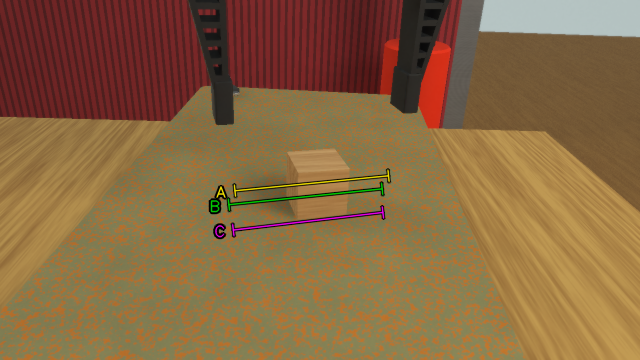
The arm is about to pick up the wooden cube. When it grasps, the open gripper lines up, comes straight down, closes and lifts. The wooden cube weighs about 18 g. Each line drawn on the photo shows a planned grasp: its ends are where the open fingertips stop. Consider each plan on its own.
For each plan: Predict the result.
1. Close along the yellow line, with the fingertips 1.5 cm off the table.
It's held firmly, and lifts cleanly.
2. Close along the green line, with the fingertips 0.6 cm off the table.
It's held firmly, and lifts cleanly.
